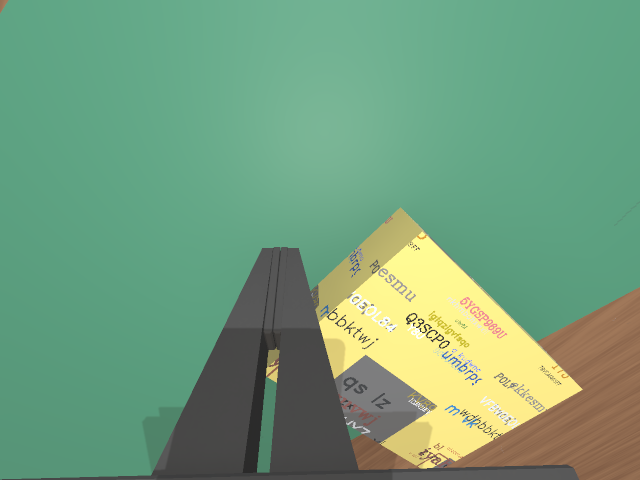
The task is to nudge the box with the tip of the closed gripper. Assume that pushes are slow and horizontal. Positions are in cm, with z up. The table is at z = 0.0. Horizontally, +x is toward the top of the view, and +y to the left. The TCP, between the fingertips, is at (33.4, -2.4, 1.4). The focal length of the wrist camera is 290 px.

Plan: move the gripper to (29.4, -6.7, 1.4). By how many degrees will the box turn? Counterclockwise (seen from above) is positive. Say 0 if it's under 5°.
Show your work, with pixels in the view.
The push goes from (281, 257) to (394, 344).
In the view, it goes mostly right.
The center of mass is at (417, 358). Projected to the push's height, it's at (420, 362).
The push's line passes through the center of mass.
Pushing right, through the center of mass, slides it with almost no turn.
Answer: 0
